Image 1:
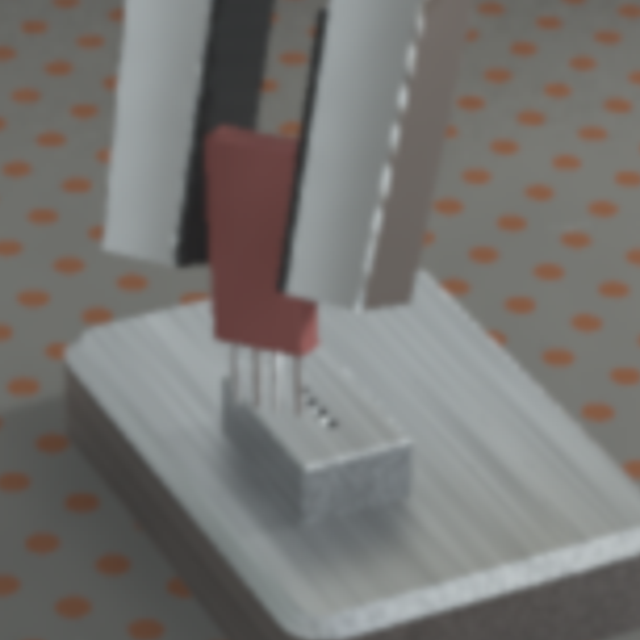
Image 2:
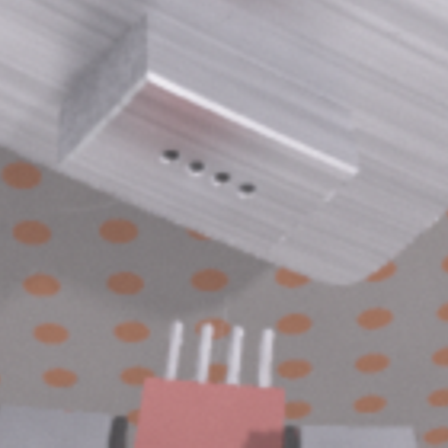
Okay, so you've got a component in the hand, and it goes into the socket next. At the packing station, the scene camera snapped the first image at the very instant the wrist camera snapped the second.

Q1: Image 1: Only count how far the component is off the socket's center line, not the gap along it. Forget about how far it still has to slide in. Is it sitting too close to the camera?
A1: Yes
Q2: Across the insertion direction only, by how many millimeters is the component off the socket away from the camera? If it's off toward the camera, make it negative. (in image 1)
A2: -11 mm
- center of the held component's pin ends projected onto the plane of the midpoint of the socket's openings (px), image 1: (267,462)
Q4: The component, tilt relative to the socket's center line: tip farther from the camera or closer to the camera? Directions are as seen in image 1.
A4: closer
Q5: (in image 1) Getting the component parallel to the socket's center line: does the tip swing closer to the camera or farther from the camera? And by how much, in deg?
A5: 9° farther
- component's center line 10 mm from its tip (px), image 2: (212,416)
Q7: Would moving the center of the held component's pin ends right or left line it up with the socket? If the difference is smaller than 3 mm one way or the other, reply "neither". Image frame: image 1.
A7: right
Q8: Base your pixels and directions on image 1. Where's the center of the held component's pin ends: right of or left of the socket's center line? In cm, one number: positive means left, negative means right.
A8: 0.5
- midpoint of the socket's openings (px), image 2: (209,173)
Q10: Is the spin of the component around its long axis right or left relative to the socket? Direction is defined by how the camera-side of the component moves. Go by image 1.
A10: right
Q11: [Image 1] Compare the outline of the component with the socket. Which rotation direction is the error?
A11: Counterclockwise
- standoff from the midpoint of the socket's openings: 0.7 cm
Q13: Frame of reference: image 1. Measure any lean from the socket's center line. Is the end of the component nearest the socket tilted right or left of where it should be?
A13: right
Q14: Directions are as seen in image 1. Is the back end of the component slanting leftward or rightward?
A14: It slants leftward.
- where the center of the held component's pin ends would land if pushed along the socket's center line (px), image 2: (218,266)
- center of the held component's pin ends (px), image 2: (221,329)
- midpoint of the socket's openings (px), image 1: (316,406)
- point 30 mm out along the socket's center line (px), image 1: (321,173)
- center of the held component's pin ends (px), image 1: (268,408)
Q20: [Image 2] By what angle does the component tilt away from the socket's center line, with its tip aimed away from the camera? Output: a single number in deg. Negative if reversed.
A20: 7
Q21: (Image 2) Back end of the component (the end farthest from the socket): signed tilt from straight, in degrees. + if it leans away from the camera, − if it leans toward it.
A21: -7°
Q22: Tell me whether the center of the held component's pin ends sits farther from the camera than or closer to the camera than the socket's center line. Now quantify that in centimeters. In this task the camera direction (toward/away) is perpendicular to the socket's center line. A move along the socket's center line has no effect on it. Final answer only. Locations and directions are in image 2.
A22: 1.2 cm farther
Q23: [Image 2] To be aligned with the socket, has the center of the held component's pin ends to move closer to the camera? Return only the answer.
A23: yes
